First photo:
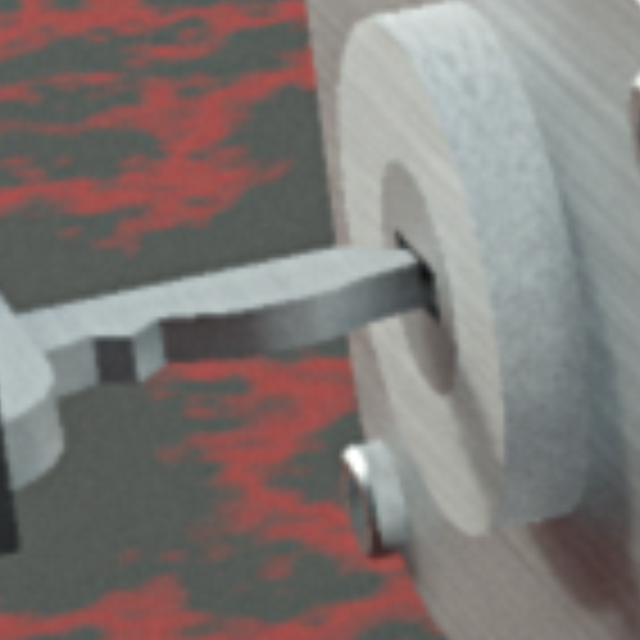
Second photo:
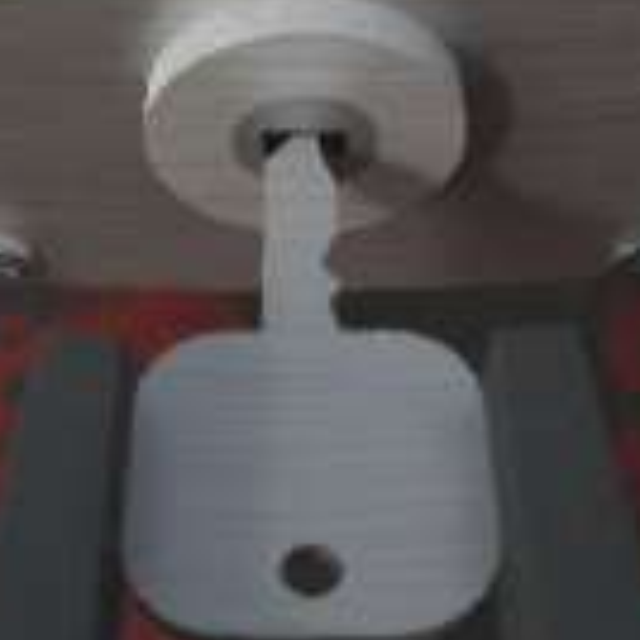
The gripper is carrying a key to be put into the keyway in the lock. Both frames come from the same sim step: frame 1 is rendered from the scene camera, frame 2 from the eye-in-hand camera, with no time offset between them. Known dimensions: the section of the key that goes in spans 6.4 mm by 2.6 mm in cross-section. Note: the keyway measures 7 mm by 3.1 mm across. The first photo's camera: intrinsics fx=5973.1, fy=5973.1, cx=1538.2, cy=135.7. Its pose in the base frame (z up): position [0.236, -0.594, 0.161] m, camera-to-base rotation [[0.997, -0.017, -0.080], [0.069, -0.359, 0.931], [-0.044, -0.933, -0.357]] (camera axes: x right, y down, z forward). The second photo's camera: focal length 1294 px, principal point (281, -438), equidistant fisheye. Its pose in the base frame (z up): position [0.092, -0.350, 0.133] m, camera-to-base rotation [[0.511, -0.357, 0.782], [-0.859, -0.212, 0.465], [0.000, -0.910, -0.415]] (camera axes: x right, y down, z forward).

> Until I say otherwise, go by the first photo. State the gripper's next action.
It's lined up and straight, so guide it straight in.

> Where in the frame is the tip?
(415, 278)

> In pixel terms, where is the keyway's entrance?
(419, 277)

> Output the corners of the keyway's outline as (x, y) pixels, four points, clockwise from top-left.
(395, 228), (435, 271), (442, 328), (402, 284)

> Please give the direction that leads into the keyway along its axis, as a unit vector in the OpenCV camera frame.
[0.89, -0.20, 0.41]

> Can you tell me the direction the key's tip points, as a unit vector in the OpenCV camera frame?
[0.89, -0.20, 0.41]

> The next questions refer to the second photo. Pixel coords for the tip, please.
(304, 144)

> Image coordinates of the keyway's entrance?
(305, 143)

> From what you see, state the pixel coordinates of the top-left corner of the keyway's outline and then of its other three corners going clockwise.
(263, 131), (348, 130), (346, 154), (263, 154)

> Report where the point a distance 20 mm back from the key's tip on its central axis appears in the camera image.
(307, 344)

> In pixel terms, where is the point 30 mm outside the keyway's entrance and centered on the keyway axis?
(311, 459)

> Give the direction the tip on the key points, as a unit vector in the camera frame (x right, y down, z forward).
[0.00, -0.42, 0.91]

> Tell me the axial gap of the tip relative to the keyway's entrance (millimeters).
0.1 mm

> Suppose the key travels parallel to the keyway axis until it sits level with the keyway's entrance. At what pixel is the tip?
(304, 143)

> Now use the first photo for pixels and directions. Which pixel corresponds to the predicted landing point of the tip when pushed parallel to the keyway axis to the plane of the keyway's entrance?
(418, 277)
